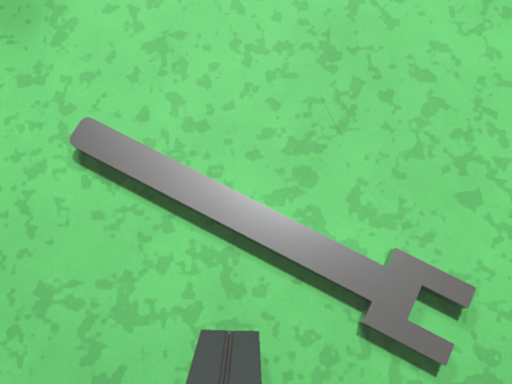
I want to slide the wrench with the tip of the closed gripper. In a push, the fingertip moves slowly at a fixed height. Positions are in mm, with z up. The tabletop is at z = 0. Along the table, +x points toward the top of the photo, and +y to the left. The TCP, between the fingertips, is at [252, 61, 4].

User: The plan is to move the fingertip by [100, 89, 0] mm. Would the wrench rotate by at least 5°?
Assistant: No.
